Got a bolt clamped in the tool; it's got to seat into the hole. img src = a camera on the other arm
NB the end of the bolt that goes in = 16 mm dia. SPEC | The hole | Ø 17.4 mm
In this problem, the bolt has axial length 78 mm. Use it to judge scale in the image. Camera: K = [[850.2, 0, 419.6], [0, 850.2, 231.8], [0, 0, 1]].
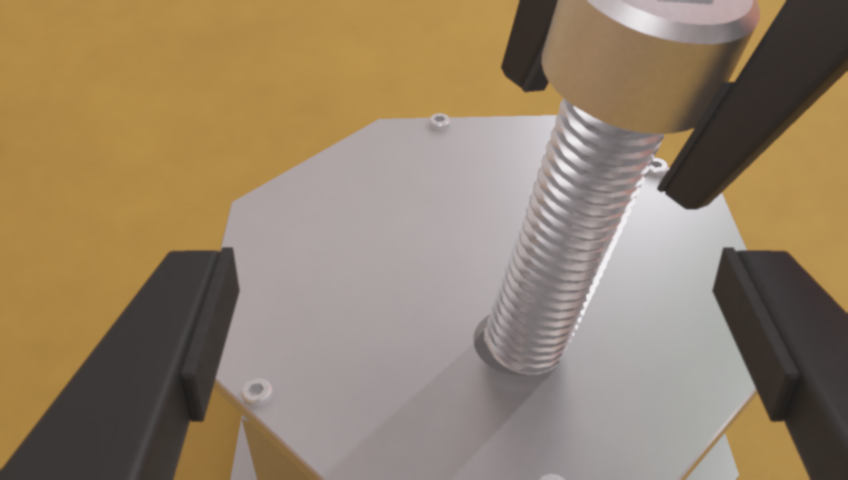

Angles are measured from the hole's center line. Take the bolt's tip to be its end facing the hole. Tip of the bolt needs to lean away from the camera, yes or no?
No

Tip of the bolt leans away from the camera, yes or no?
Yes

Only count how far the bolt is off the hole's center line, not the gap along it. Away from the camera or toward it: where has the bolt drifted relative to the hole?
Toward it

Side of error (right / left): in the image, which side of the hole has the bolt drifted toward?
Right

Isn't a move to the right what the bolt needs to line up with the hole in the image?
No

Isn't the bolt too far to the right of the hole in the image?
Yes

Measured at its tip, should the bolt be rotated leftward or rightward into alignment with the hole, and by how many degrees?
Rightward, 10°

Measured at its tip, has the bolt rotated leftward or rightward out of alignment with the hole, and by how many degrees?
Leftward, 10°
